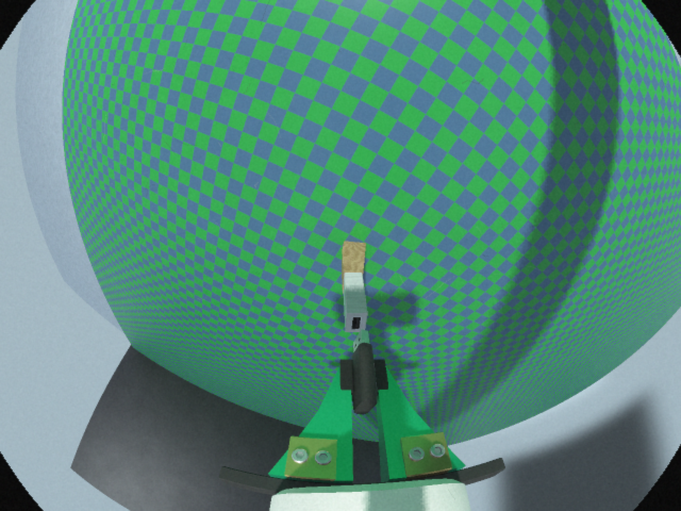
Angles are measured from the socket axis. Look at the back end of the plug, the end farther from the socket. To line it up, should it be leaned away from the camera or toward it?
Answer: Away
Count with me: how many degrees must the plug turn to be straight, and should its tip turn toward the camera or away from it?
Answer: 14 degrees, toward the camera.
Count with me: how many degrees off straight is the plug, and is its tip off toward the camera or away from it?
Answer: 14 degrees, away from the camera.
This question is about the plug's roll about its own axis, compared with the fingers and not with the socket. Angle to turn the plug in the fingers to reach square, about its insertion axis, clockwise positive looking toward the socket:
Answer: -19°
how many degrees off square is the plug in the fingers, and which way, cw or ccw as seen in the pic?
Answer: 19° cw
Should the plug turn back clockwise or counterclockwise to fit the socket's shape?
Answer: counterclockwise
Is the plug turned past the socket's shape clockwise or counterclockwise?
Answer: clockwise
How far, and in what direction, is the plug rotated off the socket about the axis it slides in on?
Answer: 19 degrees clockwise
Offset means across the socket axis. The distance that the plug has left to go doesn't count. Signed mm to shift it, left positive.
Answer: 2.0 mm
